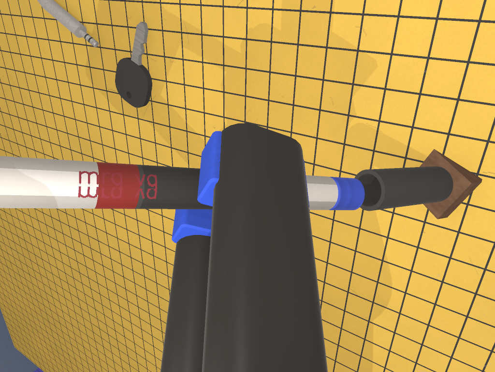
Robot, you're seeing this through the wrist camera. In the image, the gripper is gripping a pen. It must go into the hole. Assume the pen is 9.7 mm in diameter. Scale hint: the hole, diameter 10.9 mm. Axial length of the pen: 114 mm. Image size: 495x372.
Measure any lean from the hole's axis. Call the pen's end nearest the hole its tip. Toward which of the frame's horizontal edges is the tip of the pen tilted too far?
Toward the bottom edge
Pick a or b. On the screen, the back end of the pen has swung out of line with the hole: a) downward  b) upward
b
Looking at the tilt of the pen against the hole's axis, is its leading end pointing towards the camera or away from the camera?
towards
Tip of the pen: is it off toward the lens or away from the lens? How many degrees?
Toward the lens, 2°
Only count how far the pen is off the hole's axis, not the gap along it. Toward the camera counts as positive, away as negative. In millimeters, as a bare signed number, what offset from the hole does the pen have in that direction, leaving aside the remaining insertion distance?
4.0
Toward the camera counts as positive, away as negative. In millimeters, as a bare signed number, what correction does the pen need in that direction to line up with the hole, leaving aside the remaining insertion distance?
-4.0
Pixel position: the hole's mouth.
(367, 190)
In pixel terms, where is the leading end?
(354, 194)
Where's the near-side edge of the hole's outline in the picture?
(381, 188)
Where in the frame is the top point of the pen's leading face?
(354, 181)
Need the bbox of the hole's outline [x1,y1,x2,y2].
[354, 173, 381, 206]
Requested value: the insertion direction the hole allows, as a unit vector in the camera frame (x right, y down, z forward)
[0.84, -0.05, 0.54]
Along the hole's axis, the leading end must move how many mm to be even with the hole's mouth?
10.6 mm
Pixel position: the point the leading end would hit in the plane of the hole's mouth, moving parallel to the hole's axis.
(377, 192)
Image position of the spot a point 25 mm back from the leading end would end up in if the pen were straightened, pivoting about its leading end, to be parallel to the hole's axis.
(291, 200)
